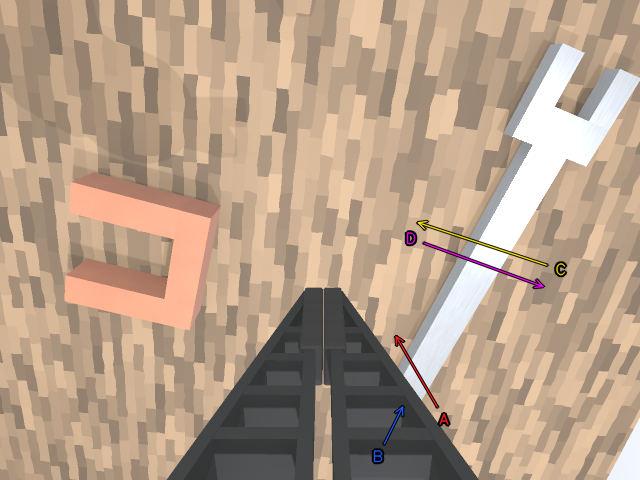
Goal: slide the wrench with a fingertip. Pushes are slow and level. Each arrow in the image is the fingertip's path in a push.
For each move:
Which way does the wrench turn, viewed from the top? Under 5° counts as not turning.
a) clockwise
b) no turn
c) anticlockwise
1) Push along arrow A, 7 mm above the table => a
